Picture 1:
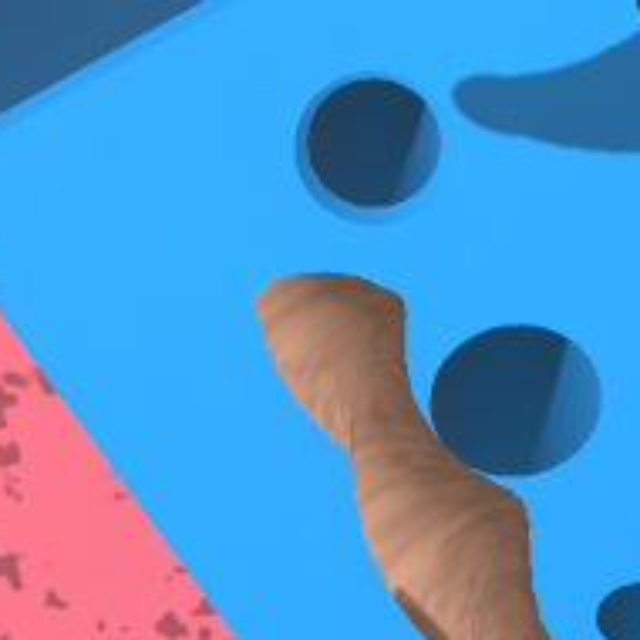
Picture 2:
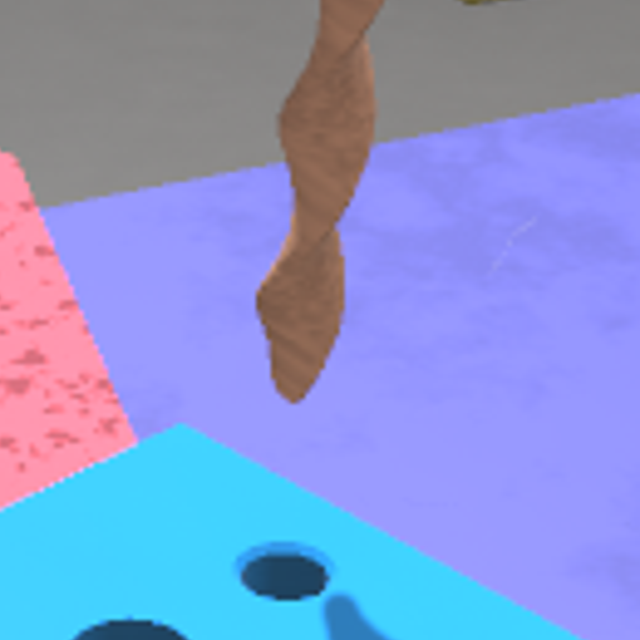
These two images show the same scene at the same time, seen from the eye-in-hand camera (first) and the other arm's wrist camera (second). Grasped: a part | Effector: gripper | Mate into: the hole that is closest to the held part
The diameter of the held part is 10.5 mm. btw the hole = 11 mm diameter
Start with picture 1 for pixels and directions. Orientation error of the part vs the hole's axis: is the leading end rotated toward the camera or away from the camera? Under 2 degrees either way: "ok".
ok
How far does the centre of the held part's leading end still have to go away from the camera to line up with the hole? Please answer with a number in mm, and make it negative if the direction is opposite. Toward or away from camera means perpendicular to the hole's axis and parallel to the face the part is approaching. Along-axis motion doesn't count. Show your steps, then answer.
Picture 1: leading end at (321, 301), hole at (374, 150)
Picture 2: leading end at (289, 372), hole at (285, 570)
Let g be the gap along the axis, d the offset away from picture 1's camera, and s the offset to the right in picture 1
s ≈ -4.1 mm
In picture 1 it looks 10.4 mm out along the axis: 0.43 g + 0.9 d + 0.02 s = 10.4
In picture 2 it looks 23.8 mm out along the axis: 0.83 g - 0.18 d - 0.53 s = 23.8
Solving: g = 25.9 mm, d = -0.7 mm
=> 0.7
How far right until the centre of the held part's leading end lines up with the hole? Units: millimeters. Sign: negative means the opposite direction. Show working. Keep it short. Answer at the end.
Leading end at (321, 301), hole at (374, 150)
Gap along the axis ≈ 26.0 mm
Pushed straight in, it lands at (324, 141)
Its miss has a component of 49.6 px left
Scale that way ≈ 12.22 px/mm
Offset = 49.6 / 12.22 = 4.1 mm
=> 4.1
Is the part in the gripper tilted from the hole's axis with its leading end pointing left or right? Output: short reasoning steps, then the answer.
Leading end at (321, 301)
30 mm back along its center line: (448, 531)
If it were straight, that would be at (318, 533)
The difference has a component of 130.5 px right
At about 15.39 px/mm, that's 130.5 / 15.39 = 8.5 mm
Its back end leans asin(8.5 / 30) = 16° that way, so its leading end points left
=> Left
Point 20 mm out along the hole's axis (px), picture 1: (376, 270)
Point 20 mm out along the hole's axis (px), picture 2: (291, 433)
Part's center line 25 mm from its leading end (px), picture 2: (312, 215)
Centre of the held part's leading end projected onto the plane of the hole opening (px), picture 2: (281, 552)
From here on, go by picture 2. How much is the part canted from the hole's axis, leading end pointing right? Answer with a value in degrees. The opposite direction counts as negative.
-4
